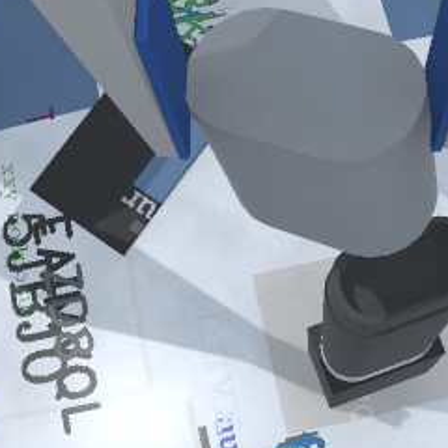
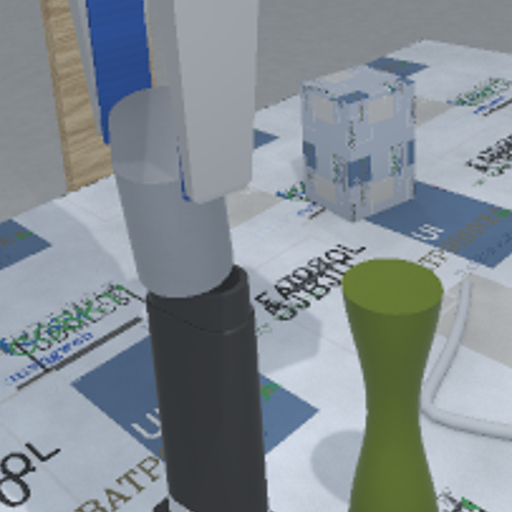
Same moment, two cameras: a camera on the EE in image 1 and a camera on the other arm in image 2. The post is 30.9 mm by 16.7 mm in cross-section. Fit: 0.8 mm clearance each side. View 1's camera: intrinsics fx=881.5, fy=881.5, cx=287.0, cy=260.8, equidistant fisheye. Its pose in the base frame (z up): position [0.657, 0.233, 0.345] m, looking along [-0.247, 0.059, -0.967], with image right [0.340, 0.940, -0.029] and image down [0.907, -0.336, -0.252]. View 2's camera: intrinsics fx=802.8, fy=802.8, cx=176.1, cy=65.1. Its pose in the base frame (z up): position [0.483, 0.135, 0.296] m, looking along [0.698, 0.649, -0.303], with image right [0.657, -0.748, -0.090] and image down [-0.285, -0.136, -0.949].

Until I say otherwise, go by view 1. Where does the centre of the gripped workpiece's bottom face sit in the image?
[334, 185]

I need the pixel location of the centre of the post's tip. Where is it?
[406, 269]

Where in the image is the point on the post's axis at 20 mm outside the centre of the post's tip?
[418, 241]

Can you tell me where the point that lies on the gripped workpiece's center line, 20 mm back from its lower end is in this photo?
[315, 126]

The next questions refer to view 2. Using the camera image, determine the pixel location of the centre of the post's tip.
[195, 270]

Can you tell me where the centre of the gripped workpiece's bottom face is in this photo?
[181, 240]

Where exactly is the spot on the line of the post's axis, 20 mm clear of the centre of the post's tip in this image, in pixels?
[189, 204]

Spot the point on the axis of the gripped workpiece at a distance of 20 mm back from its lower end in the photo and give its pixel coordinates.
[169, 176]

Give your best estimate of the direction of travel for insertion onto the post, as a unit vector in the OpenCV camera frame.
[0.09, 0.95, 0.30]

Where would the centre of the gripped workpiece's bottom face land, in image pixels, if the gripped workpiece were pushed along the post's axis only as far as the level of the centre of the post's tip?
[188, 310]

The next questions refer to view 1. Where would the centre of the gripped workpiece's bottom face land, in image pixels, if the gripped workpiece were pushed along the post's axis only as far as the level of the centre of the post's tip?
[332, 218]

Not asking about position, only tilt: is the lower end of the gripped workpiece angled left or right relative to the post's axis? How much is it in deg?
right, 12°

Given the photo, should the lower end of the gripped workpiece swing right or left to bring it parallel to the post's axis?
left

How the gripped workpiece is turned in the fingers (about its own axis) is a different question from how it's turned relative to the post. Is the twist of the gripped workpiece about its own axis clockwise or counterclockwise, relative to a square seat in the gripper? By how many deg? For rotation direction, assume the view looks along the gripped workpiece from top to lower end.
clockwise, 26°

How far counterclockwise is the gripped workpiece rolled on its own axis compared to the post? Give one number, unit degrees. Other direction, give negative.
-44

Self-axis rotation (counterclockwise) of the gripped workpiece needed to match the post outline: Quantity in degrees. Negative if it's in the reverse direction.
+44

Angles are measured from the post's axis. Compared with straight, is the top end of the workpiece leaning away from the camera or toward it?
Away

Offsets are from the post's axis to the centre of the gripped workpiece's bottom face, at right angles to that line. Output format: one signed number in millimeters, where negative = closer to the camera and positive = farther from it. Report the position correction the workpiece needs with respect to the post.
-6.9

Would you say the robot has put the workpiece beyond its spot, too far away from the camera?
Yes

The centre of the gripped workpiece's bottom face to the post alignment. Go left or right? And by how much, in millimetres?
right, 16.6 mm

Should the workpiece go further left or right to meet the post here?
right

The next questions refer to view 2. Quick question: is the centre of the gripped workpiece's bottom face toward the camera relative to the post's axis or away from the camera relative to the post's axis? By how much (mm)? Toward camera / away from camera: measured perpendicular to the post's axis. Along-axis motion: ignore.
toward, 17.7 mm
